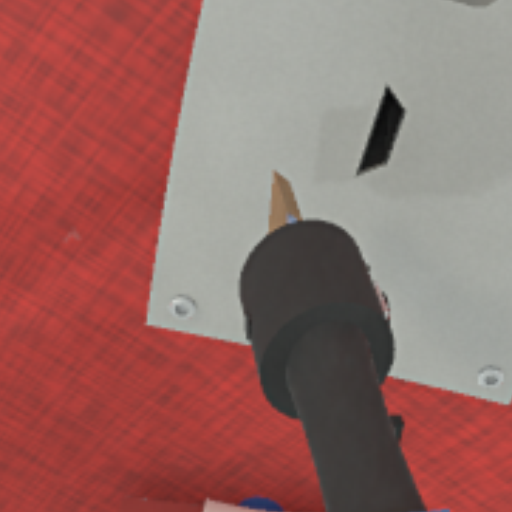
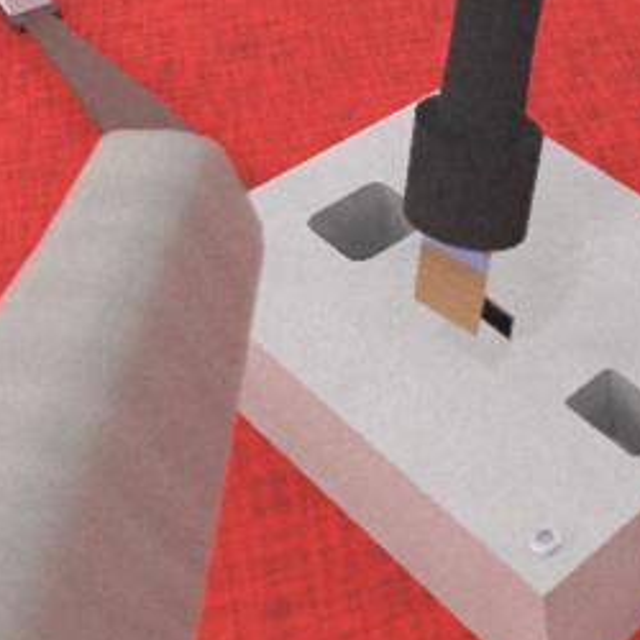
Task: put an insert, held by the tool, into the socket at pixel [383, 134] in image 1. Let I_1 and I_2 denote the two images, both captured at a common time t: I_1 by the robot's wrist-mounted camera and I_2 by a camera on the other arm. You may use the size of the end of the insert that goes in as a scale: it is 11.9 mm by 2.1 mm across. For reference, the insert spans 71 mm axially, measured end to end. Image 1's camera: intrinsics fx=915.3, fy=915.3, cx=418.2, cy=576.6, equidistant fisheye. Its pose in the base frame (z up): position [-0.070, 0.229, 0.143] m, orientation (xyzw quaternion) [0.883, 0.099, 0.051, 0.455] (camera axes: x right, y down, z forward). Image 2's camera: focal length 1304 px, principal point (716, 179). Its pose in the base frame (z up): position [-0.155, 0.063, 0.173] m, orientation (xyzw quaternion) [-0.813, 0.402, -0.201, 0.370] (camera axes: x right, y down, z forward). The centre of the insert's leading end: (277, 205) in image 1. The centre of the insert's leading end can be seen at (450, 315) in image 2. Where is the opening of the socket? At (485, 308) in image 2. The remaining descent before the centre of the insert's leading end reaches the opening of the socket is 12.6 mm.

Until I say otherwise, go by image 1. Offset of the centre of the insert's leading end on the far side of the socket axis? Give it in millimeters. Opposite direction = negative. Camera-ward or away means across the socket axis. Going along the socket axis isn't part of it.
+6.0
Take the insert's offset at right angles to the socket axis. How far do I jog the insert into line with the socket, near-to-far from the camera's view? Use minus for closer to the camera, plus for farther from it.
-6.0 mm
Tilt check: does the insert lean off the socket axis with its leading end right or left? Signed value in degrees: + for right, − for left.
-16.7
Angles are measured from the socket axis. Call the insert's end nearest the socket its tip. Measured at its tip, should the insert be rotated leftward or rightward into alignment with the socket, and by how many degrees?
Rightward, 16.7°
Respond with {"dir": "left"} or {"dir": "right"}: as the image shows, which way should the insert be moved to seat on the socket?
{"dir": "right"}
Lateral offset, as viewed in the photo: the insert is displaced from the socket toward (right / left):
Left
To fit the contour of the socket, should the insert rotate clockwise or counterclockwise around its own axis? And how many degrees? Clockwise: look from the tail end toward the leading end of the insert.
clockwise, 8.1°
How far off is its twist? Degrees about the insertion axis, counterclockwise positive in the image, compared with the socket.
+8.1
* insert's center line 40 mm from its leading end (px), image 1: (349, 433)
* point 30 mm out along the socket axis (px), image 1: (375, 256)
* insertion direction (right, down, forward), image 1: [0.00, -0.81, 0.58]
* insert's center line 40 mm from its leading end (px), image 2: (490, 52)
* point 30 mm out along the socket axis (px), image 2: (467, 157)
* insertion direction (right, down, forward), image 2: [-0.03, 0.76, 0.65]
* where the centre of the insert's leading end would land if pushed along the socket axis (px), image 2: (459, 375)
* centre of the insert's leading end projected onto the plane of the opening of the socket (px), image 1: (288, 159)
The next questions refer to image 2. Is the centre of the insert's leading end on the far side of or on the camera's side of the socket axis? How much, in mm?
camera's side, 12.7 mm
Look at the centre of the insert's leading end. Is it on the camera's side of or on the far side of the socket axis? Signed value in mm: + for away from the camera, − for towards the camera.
-12.7
